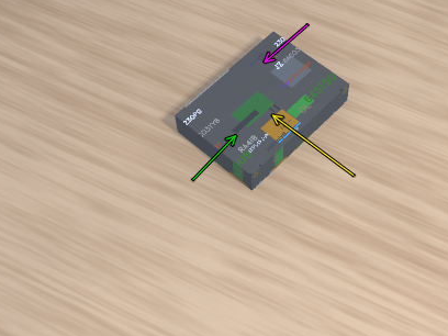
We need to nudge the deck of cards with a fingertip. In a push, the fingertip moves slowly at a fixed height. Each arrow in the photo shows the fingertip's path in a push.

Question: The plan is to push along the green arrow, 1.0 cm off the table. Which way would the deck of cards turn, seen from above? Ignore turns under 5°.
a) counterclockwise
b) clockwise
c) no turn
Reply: c
